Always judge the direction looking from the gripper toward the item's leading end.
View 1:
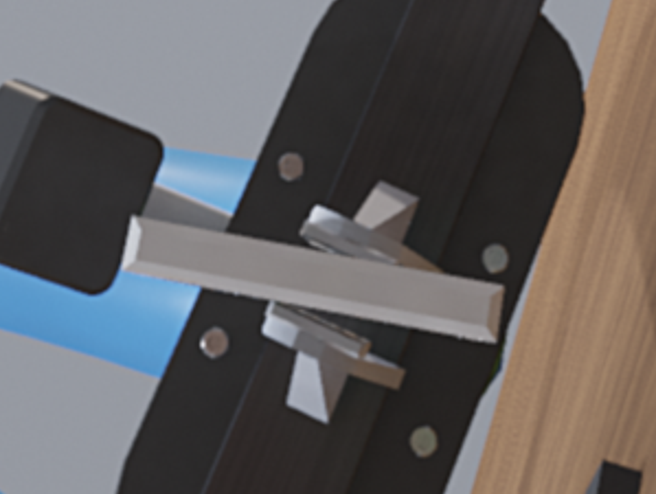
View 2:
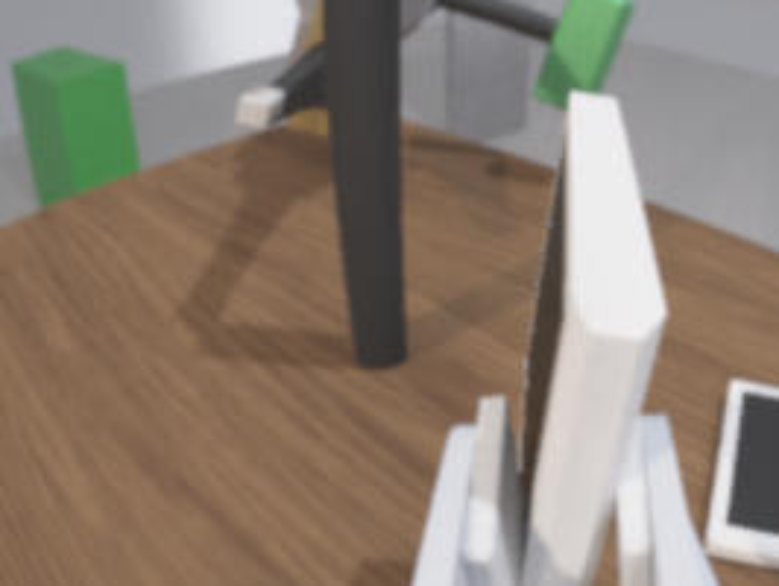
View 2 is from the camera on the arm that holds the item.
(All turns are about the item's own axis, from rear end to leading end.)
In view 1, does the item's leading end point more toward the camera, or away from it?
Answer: Toward

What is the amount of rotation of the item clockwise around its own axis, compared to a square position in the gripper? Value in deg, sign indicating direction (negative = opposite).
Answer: 13

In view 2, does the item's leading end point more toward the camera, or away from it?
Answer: Away

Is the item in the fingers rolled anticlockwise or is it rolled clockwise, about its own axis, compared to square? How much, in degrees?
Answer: Clockwise, 13°
